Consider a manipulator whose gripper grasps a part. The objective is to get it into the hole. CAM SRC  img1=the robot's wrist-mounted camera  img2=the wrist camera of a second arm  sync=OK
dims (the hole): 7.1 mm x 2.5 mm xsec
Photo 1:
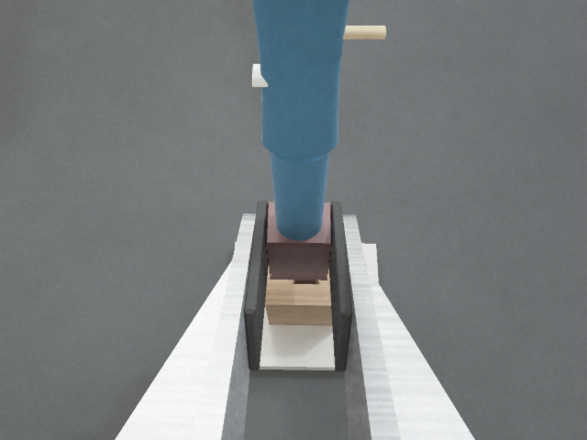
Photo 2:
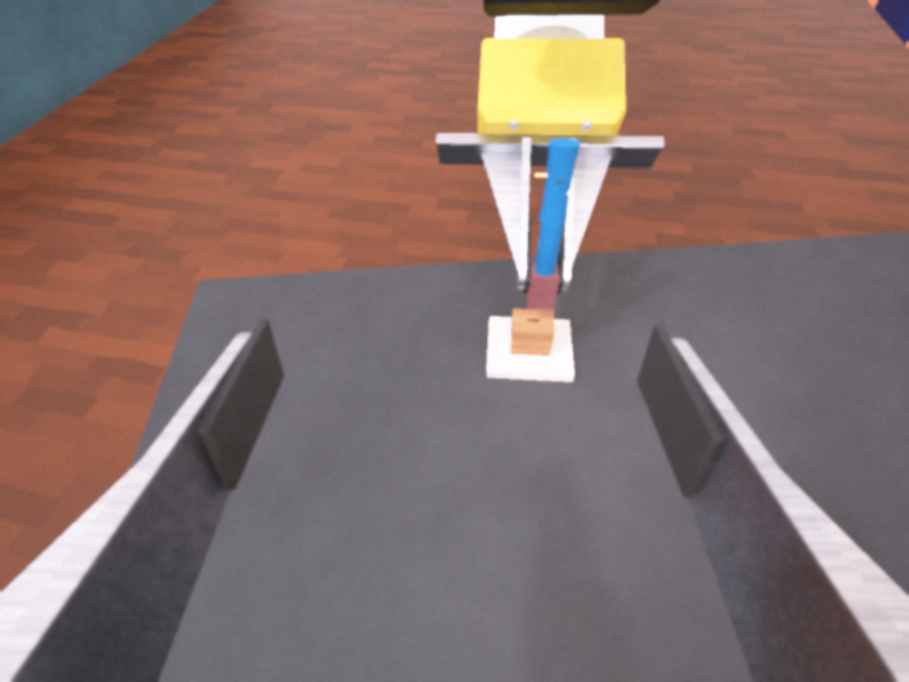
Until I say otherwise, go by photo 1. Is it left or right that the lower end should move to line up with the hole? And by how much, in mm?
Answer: right, 2 mm
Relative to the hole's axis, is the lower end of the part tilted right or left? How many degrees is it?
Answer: right, 0.1°
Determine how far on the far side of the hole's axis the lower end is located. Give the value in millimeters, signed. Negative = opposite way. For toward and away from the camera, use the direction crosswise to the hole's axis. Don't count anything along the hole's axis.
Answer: 0
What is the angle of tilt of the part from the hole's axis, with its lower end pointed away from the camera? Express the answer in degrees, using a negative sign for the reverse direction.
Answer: 0.7
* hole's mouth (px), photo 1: [305, 279]
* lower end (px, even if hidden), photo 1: [298, 267]
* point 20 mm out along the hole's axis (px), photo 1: [307, 249]
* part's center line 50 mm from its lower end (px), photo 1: [299, 154]
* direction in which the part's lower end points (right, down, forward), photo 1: [0.01, 0.44, 0.90]
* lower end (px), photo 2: [539, 309]
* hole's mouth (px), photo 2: [533, 319]
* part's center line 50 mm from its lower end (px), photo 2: [551, 227]
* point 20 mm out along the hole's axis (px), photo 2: [537, 292]
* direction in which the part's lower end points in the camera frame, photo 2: [0.02, 0.64, 0.77]
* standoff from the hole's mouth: 8 mm
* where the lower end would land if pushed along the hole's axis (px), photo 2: [537, 320]
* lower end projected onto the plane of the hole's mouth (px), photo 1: [298, 279]
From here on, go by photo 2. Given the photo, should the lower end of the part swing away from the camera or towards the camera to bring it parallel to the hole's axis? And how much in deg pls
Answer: away, 0.7°
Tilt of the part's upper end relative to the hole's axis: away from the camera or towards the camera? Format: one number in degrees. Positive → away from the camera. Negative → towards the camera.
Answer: 0.7
